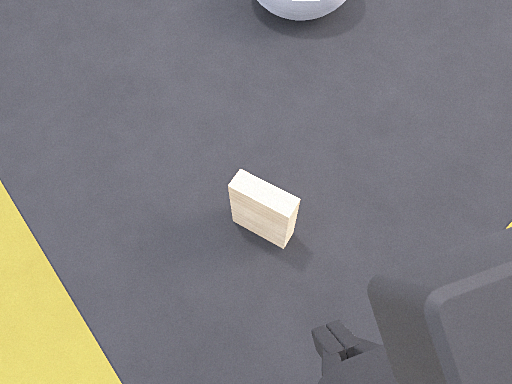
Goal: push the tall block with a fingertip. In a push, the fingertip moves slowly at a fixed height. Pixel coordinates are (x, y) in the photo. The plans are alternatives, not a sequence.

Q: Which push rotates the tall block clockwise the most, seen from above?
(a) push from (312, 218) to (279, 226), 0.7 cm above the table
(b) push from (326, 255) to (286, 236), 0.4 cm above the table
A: (a)

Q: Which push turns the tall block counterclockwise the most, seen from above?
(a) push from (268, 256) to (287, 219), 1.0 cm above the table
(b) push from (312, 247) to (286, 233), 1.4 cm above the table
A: (a)
